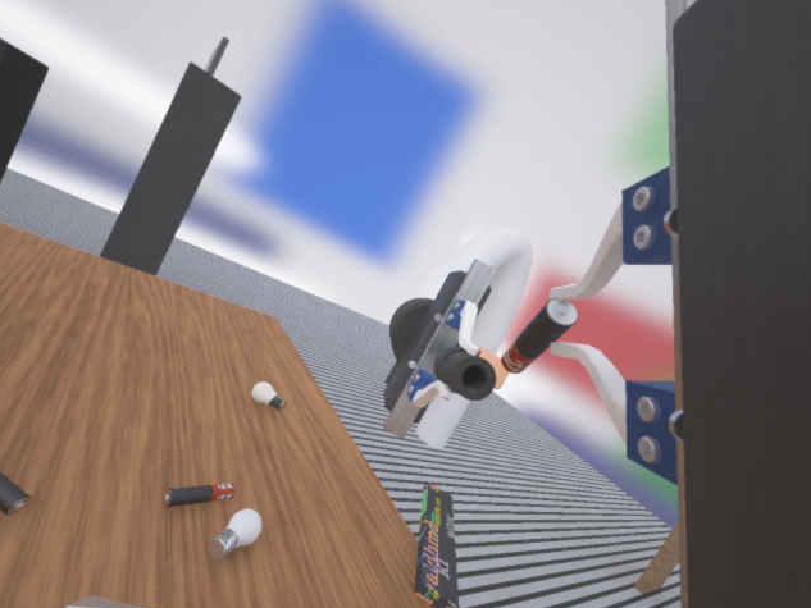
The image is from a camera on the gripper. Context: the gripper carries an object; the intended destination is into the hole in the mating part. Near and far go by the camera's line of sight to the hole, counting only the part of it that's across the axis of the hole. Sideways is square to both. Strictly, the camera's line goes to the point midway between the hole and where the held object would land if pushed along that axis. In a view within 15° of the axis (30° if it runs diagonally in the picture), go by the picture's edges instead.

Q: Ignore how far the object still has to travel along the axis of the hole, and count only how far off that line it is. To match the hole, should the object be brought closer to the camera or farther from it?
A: Closer

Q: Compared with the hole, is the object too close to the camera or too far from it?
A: Too far

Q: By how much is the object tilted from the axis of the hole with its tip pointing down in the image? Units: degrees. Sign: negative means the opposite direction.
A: 26

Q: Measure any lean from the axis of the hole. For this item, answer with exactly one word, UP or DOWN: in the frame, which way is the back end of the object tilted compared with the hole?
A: UP
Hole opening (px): [474, 378]
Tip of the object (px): [513, 362]
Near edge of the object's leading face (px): [501, 358]
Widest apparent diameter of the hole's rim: 25 px
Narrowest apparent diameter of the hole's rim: 24 px
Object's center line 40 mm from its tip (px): [556, 317]
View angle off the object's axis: 31°
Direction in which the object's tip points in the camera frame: [-0.07, 0.51, 0.86]
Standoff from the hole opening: 12.5 mm
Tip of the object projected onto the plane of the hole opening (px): [501, 359]
